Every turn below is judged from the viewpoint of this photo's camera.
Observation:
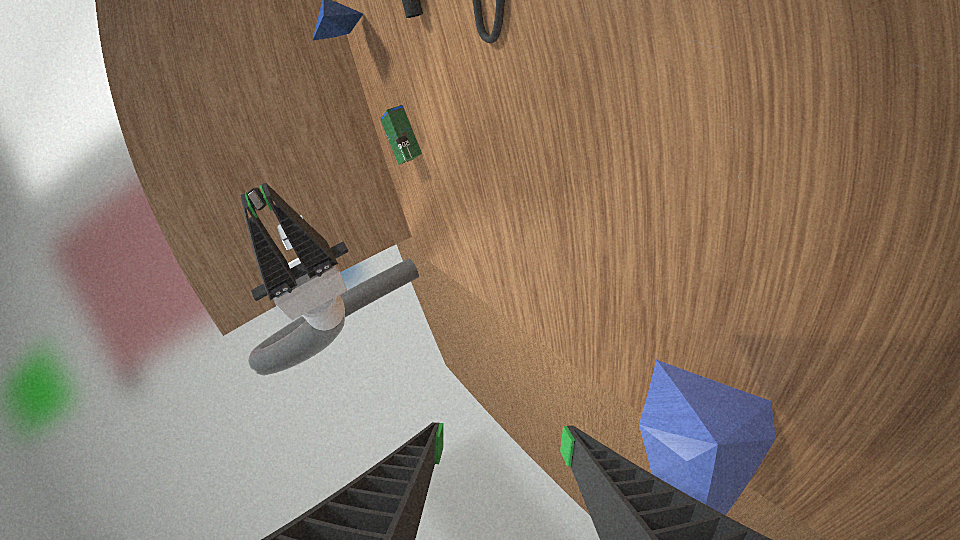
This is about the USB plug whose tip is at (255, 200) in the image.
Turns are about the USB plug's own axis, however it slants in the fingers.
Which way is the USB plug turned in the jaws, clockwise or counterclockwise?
Counterclockwise
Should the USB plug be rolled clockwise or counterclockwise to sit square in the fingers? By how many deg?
10.1° clockwise
